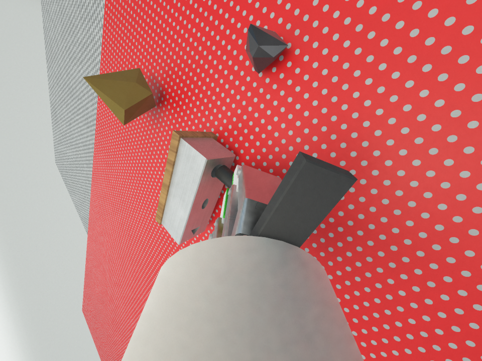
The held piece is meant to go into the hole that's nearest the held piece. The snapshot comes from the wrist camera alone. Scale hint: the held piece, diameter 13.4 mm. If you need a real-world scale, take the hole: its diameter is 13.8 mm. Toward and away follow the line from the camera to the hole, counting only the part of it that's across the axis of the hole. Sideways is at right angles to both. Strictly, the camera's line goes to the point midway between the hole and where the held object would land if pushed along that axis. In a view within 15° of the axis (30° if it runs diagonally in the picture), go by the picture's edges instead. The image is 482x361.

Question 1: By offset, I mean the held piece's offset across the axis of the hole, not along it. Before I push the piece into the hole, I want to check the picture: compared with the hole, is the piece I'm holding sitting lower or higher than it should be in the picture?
higher
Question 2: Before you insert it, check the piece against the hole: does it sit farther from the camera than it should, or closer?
Farther
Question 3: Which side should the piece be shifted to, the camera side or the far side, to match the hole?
The camera side, 2.8 mm.
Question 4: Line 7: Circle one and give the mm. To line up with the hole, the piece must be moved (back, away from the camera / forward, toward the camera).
Forward, toward the camera, 2.8 mm
